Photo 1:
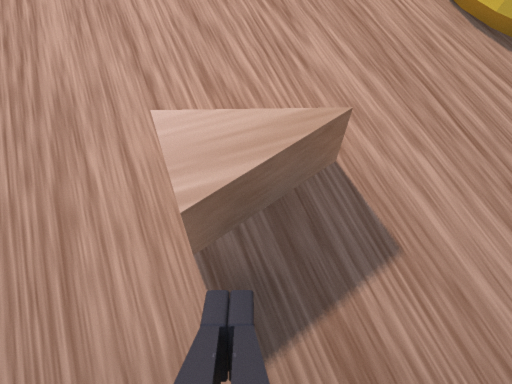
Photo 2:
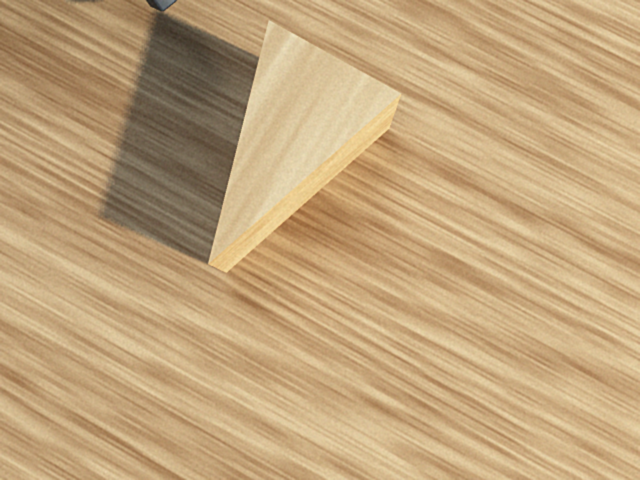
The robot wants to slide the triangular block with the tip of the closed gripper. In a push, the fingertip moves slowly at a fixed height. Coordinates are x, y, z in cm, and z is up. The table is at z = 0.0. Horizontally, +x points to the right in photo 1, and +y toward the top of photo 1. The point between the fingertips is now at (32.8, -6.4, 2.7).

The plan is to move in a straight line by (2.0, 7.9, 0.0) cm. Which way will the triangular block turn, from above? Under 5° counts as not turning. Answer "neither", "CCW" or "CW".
CCW

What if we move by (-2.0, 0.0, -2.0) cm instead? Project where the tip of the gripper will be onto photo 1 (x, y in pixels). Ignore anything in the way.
(177, 331)

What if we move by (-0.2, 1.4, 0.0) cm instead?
(225, 272)

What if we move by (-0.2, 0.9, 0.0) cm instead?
(224, 287)

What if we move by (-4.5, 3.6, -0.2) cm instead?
(108, 216)
